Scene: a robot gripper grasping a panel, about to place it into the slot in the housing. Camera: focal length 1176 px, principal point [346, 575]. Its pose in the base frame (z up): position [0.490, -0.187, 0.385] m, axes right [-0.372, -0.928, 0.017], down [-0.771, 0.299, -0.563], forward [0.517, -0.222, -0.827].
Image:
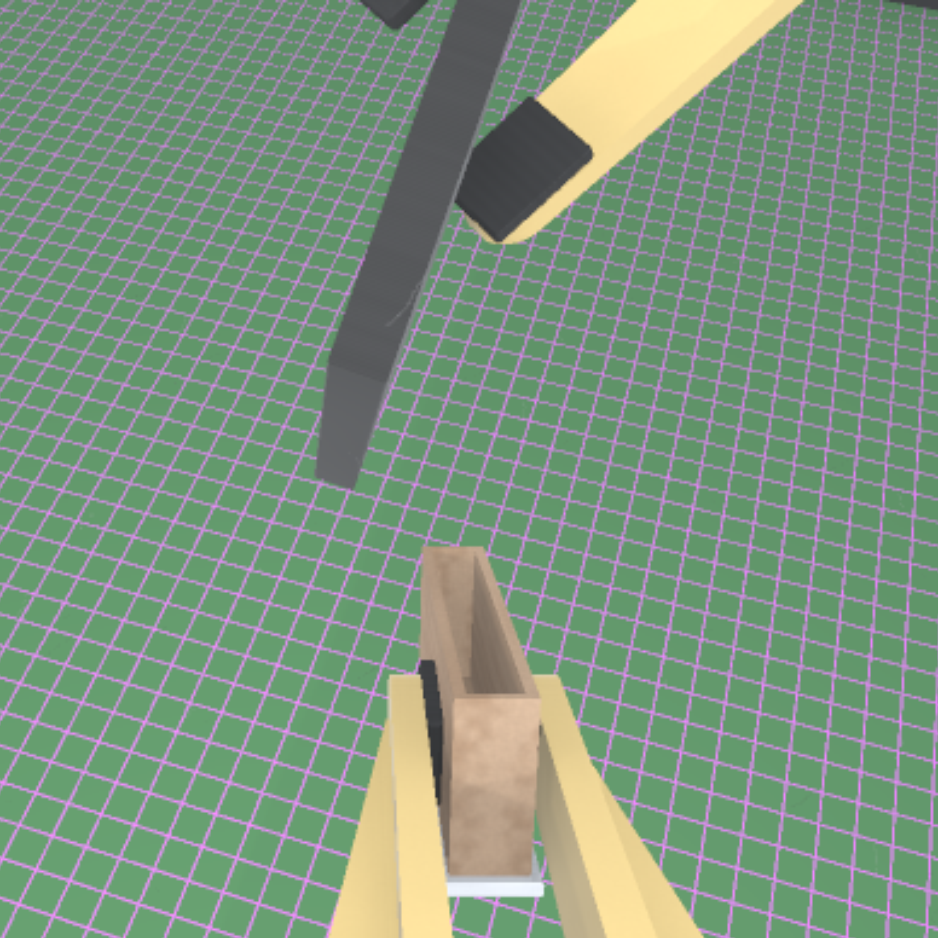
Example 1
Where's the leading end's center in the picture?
[342, 439]

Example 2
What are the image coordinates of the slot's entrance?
[471, 609]

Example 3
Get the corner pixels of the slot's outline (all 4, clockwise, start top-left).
[431, 549], [474, 549], [525, 693], [466, 693]

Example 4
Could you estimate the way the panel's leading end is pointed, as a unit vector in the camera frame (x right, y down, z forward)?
[-0.33, 0.94, -0.12]

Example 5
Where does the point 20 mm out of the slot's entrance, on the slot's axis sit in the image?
[475, 475]

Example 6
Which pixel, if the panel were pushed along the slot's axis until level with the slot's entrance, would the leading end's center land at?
[343, 660]

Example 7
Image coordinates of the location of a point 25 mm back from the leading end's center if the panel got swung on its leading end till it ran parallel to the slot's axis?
[342, 227]

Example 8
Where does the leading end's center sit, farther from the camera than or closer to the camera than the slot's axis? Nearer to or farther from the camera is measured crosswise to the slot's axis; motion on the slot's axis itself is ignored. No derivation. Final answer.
Closer

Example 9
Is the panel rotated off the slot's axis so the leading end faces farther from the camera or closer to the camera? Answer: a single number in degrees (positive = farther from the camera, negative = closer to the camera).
-26

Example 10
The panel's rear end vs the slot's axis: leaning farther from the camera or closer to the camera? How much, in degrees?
26 degrees farther

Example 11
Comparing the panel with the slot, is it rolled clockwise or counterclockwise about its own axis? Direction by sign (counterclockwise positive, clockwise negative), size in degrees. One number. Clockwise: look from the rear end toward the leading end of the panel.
-1

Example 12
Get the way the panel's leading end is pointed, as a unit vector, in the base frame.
[-0.66, 0.61, -0.44]

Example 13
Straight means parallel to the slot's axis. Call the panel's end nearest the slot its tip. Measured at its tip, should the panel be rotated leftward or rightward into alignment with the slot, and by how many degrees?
Rightward, 18°

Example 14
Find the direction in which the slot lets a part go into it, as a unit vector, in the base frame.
[-0.57, 0.21, -0.79]

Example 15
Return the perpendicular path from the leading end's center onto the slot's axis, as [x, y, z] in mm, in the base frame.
[7.3, -23.2, -11.5]

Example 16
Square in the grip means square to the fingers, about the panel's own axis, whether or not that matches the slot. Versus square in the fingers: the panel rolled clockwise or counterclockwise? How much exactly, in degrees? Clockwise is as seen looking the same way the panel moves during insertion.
25 degrees counterclockwise

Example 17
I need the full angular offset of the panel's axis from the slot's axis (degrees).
31
